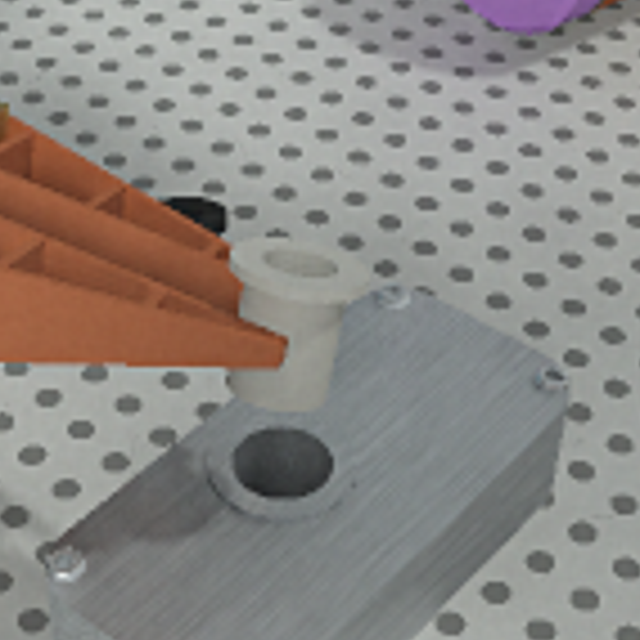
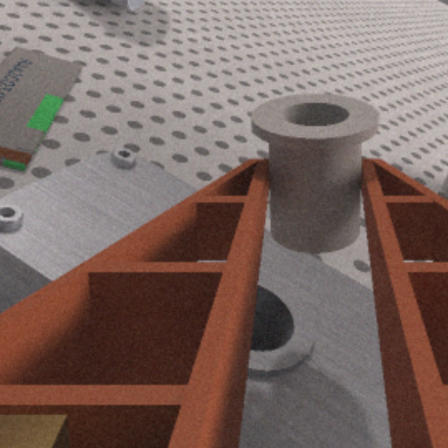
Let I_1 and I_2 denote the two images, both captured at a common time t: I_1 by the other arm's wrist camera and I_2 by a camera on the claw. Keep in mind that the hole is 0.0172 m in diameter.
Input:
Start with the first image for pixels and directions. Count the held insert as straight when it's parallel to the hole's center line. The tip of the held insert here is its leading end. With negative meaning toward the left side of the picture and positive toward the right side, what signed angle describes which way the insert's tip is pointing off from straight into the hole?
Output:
-9°

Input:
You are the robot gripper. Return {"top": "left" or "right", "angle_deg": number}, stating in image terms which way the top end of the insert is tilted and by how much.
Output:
{"top": "right", "angle_deg": 9}

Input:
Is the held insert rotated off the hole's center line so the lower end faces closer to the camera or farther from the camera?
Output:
closer

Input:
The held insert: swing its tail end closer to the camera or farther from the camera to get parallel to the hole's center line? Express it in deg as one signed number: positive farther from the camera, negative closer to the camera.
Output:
-19

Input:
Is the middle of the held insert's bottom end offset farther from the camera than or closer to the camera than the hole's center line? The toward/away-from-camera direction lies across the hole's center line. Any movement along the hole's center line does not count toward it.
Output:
closer

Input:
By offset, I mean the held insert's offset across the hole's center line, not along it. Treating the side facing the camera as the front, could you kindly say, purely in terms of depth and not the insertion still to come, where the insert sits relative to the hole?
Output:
In front of it
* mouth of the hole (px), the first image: [282, 462]
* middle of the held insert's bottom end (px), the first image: [275, 389]
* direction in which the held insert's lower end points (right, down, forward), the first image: [-0.15, 0.90, 0.40]
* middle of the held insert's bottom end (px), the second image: [315, 228]
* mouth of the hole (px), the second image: [251, 313]
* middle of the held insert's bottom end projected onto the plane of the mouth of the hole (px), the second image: [274, 321]
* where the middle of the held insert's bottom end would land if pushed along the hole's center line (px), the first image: [272, 481]

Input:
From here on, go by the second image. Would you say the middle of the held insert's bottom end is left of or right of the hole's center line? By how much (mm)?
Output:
right, 5 mm
